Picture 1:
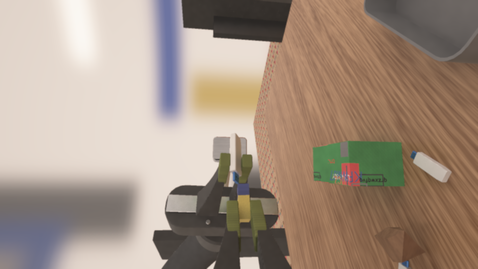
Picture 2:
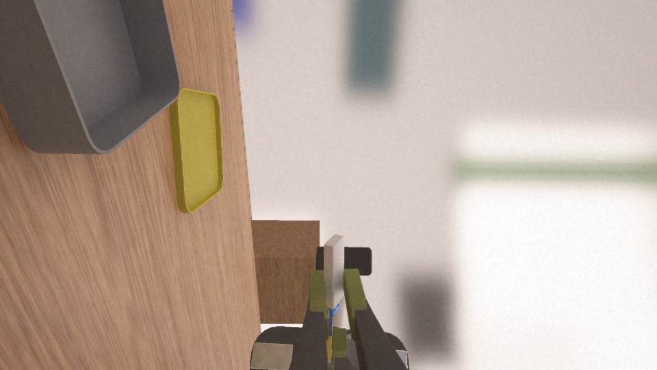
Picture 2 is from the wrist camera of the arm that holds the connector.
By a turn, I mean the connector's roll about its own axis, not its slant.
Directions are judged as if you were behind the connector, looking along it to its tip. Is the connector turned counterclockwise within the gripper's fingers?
no
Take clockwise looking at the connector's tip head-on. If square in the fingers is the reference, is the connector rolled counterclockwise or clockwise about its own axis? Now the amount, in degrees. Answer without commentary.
counterclockwise, 30°
